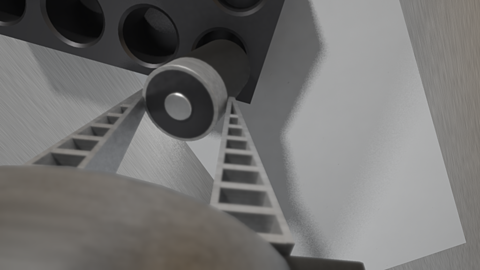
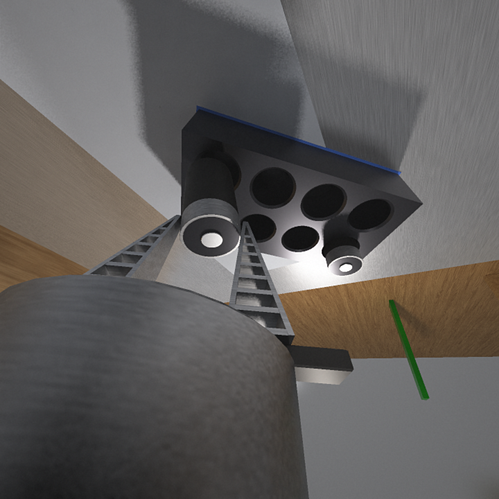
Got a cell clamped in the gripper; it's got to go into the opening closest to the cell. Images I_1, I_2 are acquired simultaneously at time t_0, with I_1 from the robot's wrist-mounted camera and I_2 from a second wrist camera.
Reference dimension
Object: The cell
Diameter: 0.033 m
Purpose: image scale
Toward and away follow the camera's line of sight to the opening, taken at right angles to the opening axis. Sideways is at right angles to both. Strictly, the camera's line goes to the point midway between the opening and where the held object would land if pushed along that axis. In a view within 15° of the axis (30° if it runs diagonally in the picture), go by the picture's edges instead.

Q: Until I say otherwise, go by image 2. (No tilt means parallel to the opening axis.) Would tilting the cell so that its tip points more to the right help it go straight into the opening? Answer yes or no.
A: yes

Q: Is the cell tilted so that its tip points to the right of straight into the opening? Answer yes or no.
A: no

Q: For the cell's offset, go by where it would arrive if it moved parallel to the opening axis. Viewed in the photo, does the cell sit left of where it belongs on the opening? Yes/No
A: Yes
